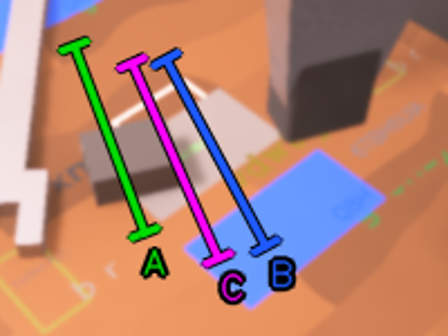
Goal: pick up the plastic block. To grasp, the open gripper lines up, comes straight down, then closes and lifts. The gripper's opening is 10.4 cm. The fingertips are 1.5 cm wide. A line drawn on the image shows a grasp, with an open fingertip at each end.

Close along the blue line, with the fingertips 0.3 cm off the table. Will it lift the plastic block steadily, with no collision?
No.
